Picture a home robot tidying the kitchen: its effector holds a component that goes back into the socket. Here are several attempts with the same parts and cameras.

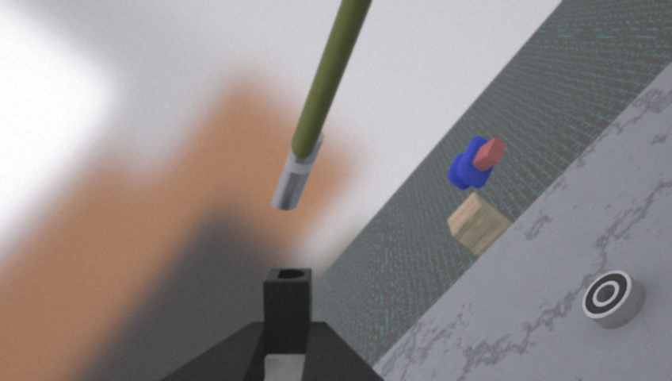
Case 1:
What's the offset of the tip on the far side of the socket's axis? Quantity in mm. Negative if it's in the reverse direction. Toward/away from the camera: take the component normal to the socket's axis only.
0.2

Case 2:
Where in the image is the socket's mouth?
(288, 273)

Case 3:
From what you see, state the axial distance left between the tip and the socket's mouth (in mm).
20.0

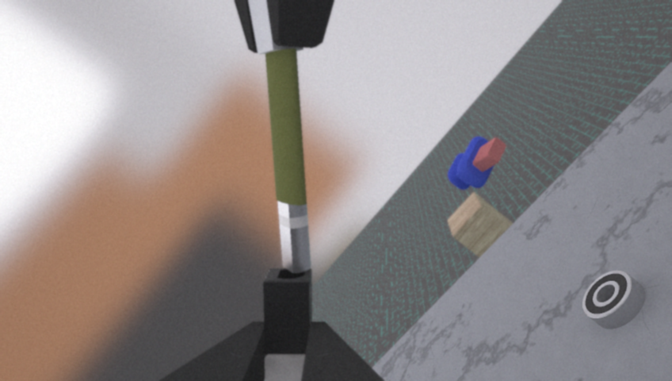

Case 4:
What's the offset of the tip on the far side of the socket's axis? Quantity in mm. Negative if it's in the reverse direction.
4.1

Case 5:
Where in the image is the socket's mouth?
(288, 273)

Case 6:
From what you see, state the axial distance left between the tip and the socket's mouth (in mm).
0.3

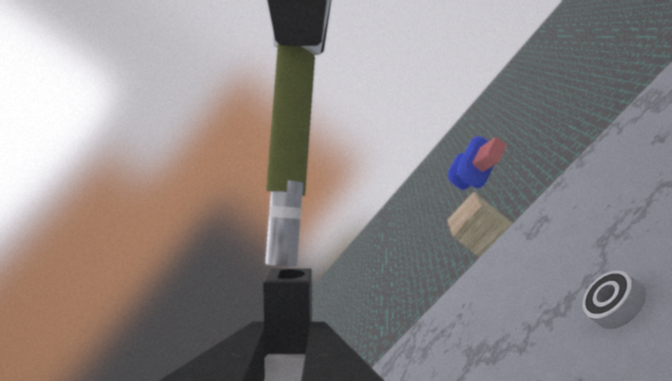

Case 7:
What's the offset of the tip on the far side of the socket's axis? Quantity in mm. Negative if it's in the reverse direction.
-1.8

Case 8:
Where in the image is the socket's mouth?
(288, 273)

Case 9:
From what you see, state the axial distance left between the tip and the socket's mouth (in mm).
3.1

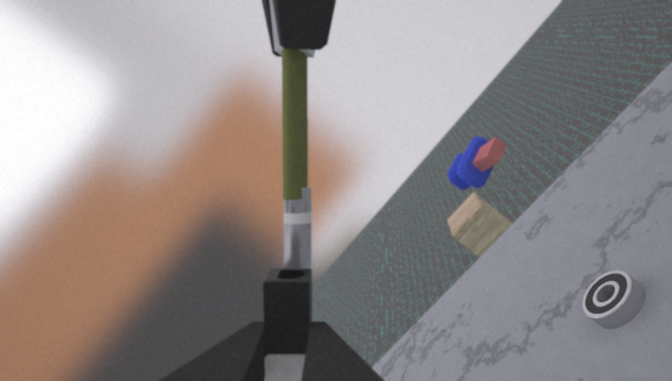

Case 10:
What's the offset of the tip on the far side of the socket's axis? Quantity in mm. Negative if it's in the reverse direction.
4.3

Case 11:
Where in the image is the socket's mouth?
(288, 273)

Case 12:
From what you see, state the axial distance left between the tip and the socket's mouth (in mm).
0.7

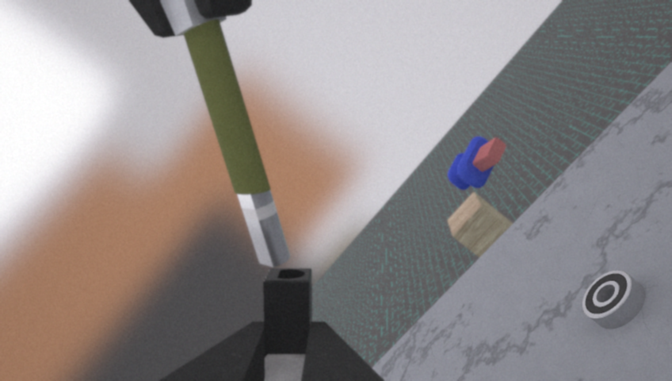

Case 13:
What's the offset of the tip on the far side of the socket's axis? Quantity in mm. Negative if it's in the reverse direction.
-8.0

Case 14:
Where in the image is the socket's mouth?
(288, 273)

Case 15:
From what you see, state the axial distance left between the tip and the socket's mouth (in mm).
5.7

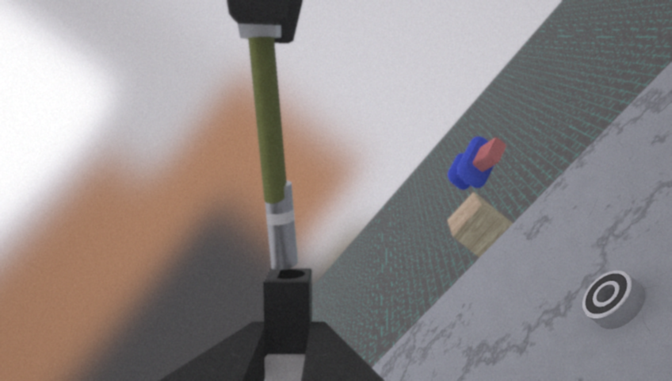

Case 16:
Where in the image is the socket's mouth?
(288, 273)

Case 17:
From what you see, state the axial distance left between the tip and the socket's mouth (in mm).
2.8
